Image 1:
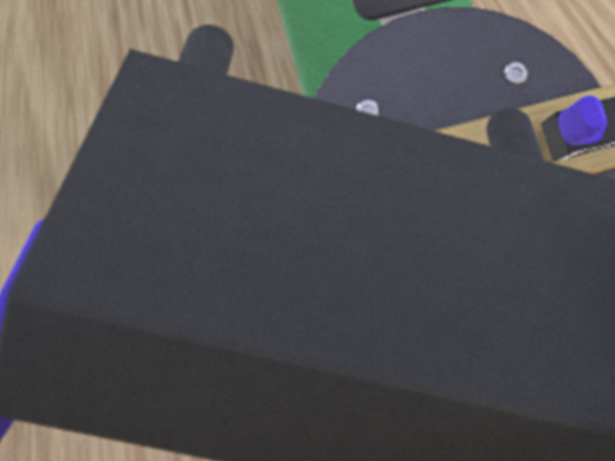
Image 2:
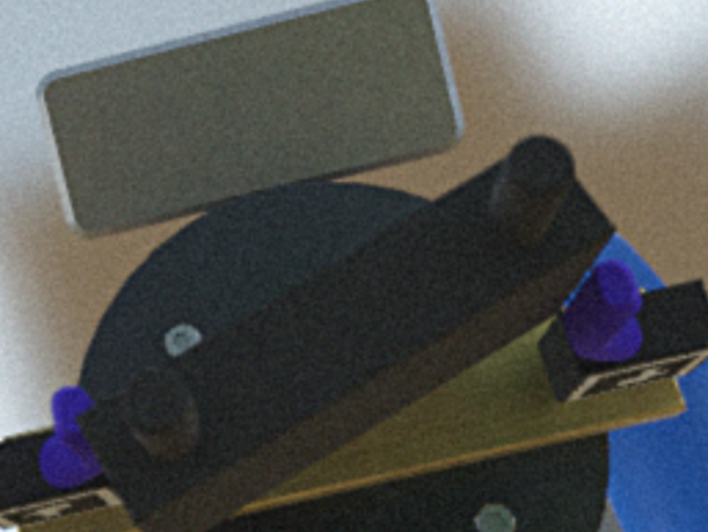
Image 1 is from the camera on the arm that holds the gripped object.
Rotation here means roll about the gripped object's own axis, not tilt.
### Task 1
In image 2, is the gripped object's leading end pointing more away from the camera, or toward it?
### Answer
toward

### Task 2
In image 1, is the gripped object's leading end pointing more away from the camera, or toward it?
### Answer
away

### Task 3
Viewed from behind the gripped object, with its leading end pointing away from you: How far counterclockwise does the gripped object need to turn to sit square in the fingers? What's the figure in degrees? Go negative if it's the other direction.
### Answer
18
